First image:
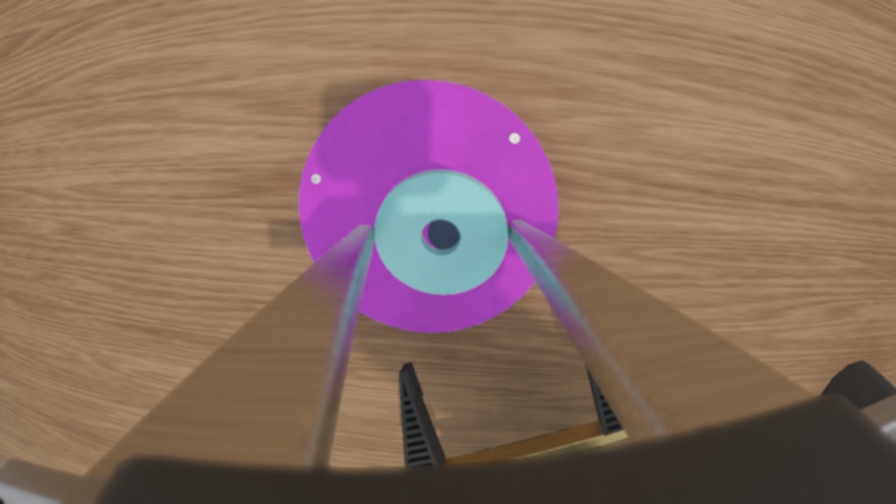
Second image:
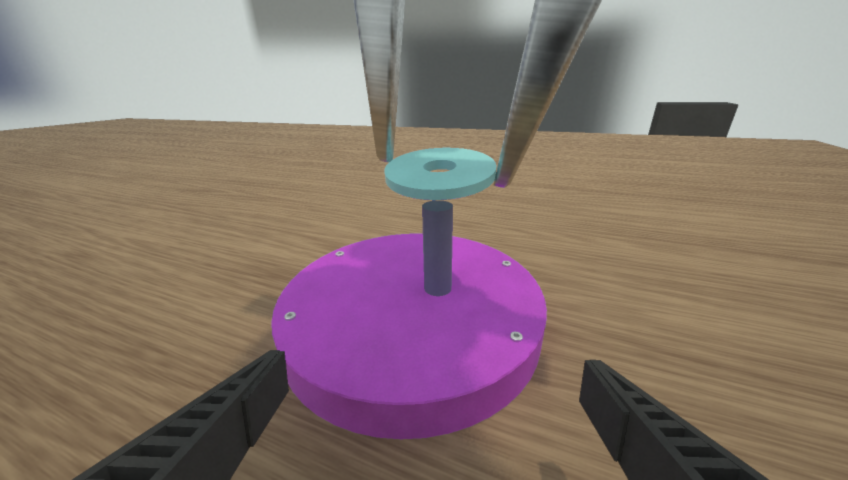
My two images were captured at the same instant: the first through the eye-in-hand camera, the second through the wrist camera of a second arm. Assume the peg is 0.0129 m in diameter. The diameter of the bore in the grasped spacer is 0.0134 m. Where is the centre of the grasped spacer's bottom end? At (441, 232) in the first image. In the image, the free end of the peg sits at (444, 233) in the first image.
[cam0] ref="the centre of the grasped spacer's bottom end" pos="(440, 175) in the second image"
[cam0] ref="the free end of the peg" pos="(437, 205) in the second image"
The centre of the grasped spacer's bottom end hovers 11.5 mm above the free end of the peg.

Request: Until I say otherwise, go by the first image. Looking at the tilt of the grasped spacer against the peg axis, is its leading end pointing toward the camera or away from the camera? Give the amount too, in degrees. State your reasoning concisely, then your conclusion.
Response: Leading end at (441, 232)
10 mm back along its center line: (439, 245)
If it were straight, that would be at (439, 241)
The difference has a component of 3.7 px away from the camera
At about 2.95 px/mm, that's 3.7 / 2.95 = 1.3 mm
Its rear end leans asin(1.3 / 10) = 7° that way, so its leading end points toward the camera
Answer: toward, 7°
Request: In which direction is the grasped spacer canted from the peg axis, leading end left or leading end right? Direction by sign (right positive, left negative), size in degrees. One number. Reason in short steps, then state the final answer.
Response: Leading end at (441, 232)
10 mm back along its center line: (439, 245)
If it were straight, that would be at (439, 241)
The difference has a component of 1.3 px right
At about 3.12 px/mm, that's 1.3 / 3.12 = 0.4 mm
Its rear end leans asin(0.4 / 10) = 2° that way, so its leading end points left
Answer: -2
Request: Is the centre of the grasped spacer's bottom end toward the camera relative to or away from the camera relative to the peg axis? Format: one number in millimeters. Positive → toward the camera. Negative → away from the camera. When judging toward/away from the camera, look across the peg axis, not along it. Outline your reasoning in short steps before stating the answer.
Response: The first image: leading end at (441, 232), peg at (444, 233)
The second image: leading end at (440, 175), peg at (437, 205)
Let g be the gap along the axis, d the offset away from the first image's camera, and s the offset to the right in the first image
s ≈ -1.3 mm
In the first image it looks -0.3 mm out along the axis: 0.31 g + 0.95 d + 0.01 s = -0.3
In the second image it looks 12.2 mm out along the axis: 0.94 g - 0.3 d - 0.19 s = 12.2
Solving: g = 11.4 mm, d = -4.0 mm
Answer: 4.0
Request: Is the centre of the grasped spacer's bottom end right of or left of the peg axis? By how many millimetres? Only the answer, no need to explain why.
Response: left, 1.3 mm
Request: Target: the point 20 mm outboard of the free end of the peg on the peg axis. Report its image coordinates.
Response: (440, 252)
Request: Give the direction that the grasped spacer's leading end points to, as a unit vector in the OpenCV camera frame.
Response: [0.05, -0.44, 0.89]
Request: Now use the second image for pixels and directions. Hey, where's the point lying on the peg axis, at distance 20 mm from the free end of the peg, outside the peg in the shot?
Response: (437, 156)
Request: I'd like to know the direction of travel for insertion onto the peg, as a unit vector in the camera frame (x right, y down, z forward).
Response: [0.02, 0.89, 0.45]
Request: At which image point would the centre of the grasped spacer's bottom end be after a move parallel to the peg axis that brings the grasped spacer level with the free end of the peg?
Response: (440, 202)
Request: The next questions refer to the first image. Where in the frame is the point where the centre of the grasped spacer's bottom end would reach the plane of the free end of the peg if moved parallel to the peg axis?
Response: (444, 222)
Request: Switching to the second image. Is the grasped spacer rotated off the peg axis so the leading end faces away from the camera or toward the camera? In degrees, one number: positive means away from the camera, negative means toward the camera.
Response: 7
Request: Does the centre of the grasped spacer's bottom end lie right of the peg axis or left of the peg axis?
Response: right
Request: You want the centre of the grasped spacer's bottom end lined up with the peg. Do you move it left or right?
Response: left
